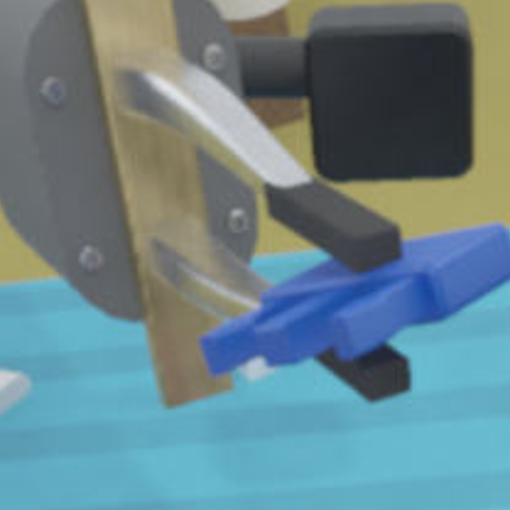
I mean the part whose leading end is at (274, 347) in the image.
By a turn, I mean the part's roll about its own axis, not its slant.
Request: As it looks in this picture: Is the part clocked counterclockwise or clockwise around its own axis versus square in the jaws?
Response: counterclockwise

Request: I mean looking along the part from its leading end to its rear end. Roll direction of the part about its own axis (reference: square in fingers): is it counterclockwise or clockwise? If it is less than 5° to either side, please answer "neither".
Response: counterclockwise

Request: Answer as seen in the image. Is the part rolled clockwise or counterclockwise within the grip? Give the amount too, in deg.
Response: counterclockwise, 17°
